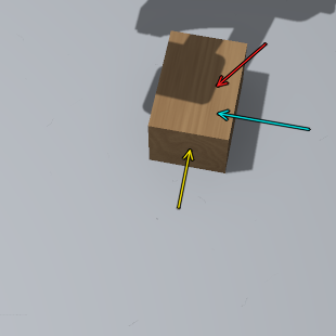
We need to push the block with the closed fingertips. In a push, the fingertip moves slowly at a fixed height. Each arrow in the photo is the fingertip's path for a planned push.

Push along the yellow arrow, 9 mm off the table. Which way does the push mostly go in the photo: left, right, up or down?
up

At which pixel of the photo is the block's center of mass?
(198, 102)

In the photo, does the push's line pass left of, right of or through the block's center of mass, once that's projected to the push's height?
Through it

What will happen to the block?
It slides along with almost no turn.
